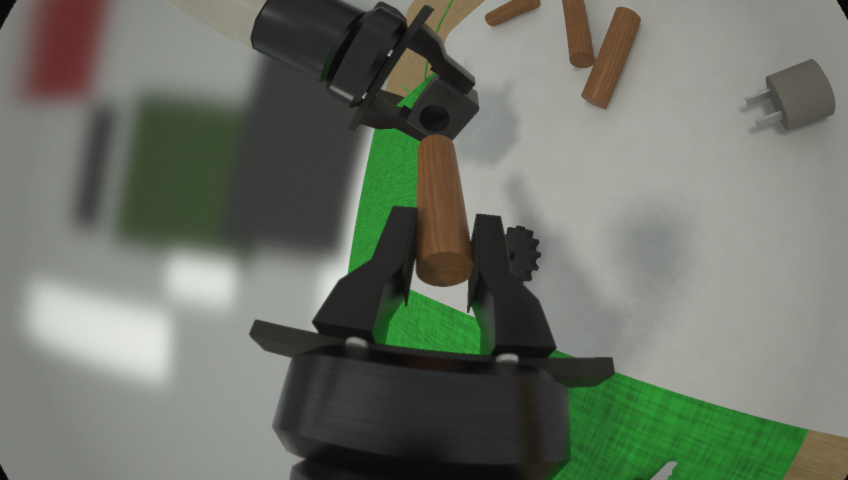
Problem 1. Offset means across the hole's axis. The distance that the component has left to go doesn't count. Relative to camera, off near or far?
Near
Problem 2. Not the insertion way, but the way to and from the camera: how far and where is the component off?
3.0 mm too close to the camera
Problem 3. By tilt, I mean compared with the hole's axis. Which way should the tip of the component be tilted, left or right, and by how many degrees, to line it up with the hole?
Right, 7 degrees
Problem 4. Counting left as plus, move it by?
4.8 mm
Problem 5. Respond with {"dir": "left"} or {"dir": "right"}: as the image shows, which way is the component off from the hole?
{"dir": "right"}
